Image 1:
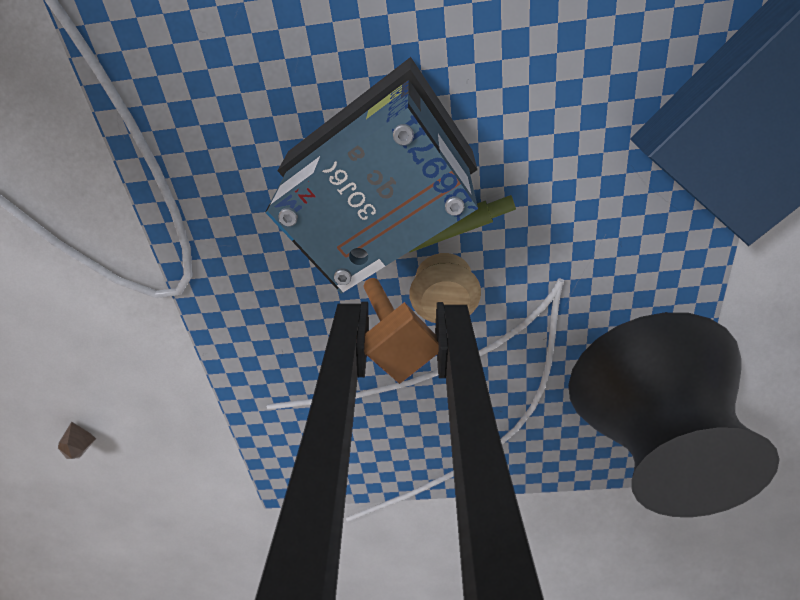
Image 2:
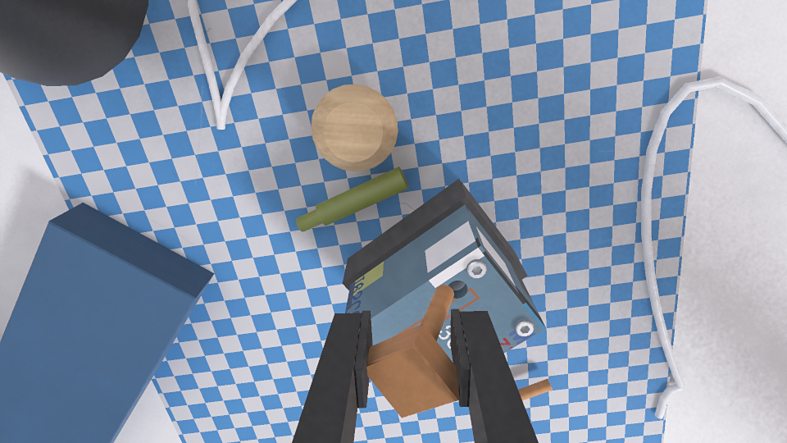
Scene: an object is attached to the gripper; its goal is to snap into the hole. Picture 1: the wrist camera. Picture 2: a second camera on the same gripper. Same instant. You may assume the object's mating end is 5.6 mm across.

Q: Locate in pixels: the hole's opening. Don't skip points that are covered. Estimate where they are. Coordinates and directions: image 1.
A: [358, 256]

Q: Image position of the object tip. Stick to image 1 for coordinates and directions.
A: [371, 285]

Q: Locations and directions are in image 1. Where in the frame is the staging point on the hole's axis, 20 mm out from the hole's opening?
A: [353, 288]

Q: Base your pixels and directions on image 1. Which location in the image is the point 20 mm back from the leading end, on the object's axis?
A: [388, 317]

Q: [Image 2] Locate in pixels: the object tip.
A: [444, 292]

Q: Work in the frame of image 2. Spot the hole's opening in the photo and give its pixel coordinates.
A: [457, 289]

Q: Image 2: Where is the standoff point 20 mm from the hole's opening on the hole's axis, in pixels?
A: [466, 327]

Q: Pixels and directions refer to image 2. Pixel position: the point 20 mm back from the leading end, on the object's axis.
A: [427, 335]

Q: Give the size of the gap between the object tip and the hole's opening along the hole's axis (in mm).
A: 9.9

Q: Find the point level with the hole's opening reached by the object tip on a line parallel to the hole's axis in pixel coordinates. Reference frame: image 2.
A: [441, 275]

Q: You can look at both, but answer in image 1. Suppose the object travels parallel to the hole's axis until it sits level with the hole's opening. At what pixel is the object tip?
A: [373, 269]

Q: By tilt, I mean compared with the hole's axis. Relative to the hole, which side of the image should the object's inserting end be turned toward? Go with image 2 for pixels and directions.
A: Left

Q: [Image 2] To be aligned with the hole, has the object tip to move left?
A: no

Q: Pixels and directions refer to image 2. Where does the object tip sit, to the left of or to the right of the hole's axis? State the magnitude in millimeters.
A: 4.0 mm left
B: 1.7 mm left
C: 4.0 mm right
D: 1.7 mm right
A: A

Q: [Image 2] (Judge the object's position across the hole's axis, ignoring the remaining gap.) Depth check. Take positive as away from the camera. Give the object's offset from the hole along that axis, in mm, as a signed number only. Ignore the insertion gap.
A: -6.1

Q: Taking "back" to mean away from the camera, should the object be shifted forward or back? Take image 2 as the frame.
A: back

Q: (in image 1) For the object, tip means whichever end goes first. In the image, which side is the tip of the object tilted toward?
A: Left

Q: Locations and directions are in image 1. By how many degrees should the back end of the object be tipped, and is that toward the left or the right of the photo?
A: 18°, toward the left.
